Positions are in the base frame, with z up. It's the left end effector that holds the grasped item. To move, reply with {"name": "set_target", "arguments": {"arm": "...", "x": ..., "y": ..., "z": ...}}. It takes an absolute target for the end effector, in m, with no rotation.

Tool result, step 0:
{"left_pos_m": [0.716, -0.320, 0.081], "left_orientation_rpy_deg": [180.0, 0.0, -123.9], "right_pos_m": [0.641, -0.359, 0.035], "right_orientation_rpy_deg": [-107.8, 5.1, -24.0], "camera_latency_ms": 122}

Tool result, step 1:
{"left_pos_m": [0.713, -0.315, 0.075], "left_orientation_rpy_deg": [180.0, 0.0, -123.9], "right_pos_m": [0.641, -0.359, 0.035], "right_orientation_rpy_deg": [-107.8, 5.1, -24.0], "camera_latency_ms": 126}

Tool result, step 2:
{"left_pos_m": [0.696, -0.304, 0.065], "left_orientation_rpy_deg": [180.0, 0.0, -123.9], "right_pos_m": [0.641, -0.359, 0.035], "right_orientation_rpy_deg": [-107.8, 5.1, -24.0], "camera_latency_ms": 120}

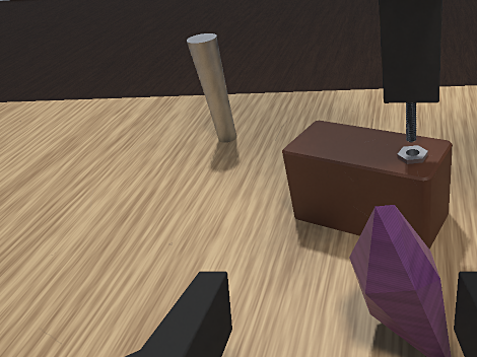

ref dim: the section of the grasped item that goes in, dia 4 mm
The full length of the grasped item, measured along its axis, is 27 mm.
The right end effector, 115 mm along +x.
{"name": "set_target", "arguments": {"arm": "right", "x": 0.756, "y": -0.359, "z": 0.035}}
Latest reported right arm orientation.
[-107.8, 5.1, -24.0]
